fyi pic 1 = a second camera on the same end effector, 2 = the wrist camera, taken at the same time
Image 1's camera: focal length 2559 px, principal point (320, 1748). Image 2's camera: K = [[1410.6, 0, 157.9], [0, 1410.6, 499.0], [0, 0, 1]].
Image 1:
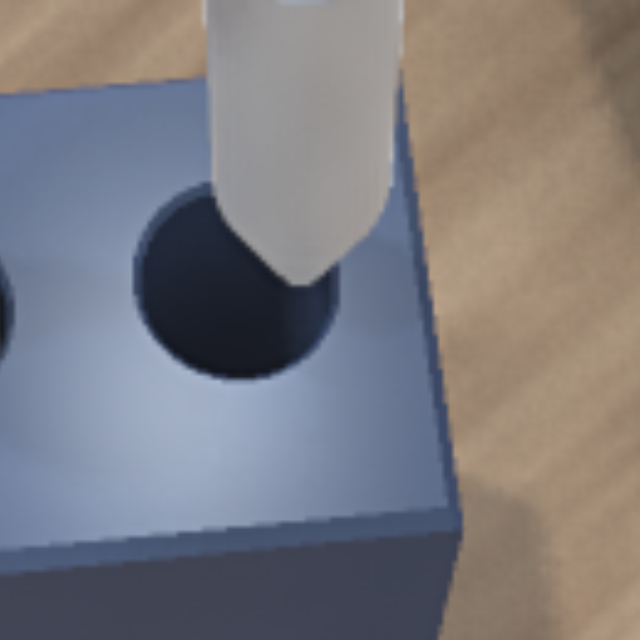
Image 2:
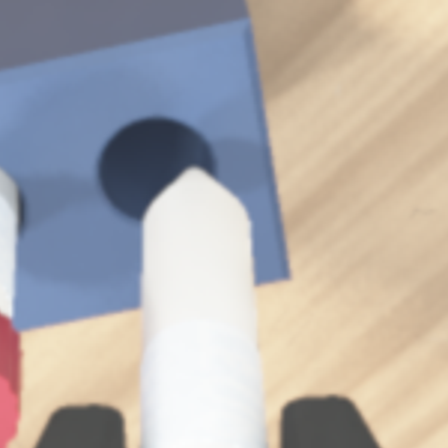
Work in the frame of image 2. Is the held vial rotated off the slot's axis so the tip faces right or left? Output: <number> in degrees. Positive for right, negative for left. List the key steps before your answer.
Tip at (194, 180)
30 mm back along its center line: (200, 347)
If it were straight, that would be at (216, 333)
The difference has a component of 17.3 px left
At about 10.71 px/mm, that's 17.3 / 10.71 = 1.6 mm
Its tail end leans asin(1.6 / 30) = 3° that way, so its tip points right
Answer: 3
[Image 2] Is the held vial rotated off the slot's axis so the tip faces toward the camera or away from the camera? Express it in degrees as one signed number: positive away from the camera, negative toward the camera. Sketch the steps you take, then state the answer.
If it were straight, the held vial would be seen about 28° from end-on
It's seen about 31° from end-on
Its tail end leans 31 - 28 = 3° away from the camera, so its tip points toward the camera
Answer: -3
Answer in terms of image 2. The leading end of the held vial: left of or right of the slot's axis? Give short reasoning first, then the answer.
Tip at (194, 180), slot at (156, 173)
Gap along the axis ≈ 2.0 mm
Pushed straight in, it lands at (193, 171)
Its miss has a component of 36.9 px right
Scale that way ≈ 9.07 px/mm
Offset = 36.9 / 9.07 = 4.1 mm
Answer: right
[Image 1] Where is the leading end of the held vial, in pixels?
(300, 265)
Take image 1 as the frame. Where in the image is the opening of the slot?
(236, 280)
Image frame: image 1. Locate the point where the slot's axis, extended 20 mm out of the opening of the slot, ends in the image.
(248, 67)
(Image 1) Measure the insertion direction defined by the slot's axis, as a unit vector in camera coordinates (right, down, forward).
[-0.07, 0.05, 1.00]
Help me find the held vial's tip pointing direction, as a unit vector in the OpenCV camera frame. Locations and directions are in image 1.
[-0.02, 0.00, 1.00]
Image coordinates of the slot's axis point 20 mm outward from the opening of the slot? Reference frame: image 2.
(165, 269)
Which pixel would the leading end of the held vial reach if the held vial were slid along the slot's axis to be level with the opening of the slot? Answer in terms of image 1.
(298, 284)
